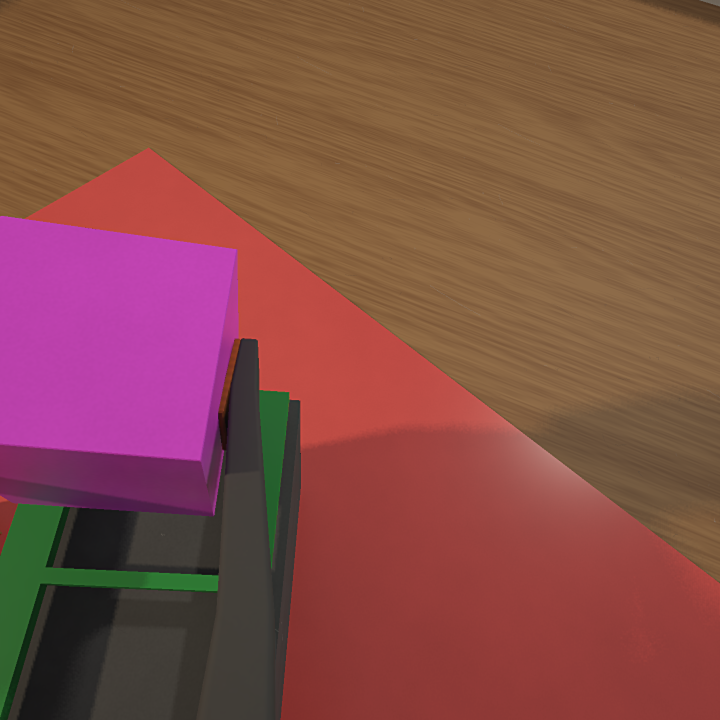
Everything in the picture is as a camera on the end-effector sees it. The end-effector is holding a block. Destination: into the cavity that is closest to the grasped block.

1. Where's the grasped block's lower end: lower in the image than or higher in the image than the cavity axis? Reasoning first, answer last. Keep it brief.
Bottom at [137, 420], cavity at [156, 484]
Gap along the axis ≈ 24.1 mm
Pushed straight in, it lands at [158, 451]
Its miss has a component of 32.8 px up in the image
Scale that way ≈ 3.32 px/mm
Offset = 32.8 / 3.32 = 9.9 mm
So: Higher

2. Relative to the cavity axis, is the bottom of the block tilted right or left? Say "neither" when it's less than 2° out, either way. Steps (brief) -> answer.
Bottom at [137, 420]
30 mm back along its center line: [113, 371]
If it were straight, that would be at [100, 366]
The difference has a component of 13.9 px right
At about 4.83 px/mm, that's 13.9 / 4.83 = 2.9 mm
Its rear end leans asin(2.9 / 30) = 6° that way, so its bottom points left
So: Left

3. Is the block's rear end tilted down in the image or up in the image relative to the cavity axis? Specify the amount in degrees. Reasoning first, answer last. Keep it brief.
Bottom at [137, 420]
30 mm back along its center line: [113, 371]
If it were straight, that would be at [100, 366]
The difference has a component of 3.8 px down in the image
At about 4.25 px/mm, that's 3.8 / 4.25 = 0.9 mm
Its rear end leans asin(0.9 / 30) = 2° that way, so its bottom points up in the image
So: Down, 2°
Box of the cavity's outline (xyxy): [45, 403, 250, 575]
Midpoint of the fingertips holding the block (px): [138, 351]
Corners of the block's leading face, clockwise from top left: [68, 334], [238, 353], [214, 516], [13, 503]
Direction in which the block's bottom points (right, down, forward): [-0.19, 0.45, 0.87]
